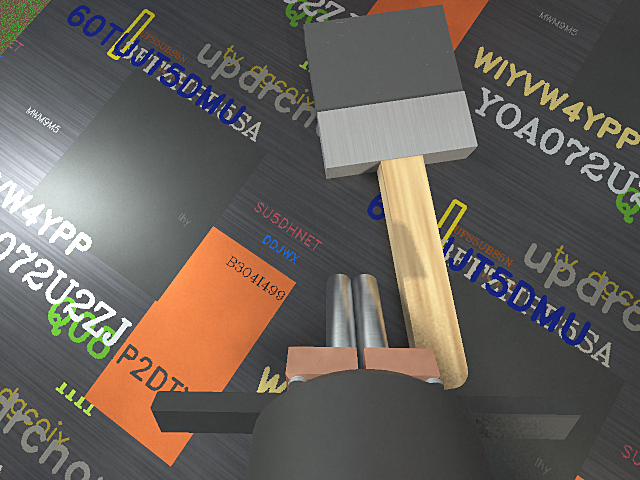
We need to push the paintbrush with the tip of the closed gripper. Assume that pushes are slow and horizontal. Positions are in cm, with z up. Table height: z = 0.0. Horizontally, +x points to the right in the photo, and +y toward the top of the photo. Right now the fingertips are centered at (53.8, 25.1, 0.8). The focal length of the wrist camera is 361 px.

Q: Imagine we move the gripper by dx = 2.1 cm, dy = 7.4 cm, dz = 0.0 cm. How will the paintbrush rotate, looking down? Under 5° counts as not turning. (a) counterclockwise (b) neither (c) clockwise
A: b

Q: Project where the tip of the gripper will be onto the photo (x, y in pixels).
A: (396, 119)

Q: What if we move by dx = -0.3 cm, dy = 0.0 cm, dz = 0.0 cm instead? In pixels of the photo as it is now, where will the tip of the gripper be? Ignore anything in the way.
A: (342, 288)

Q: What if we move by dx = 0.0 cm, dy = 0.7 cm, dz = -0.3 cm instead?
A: (350, 272)
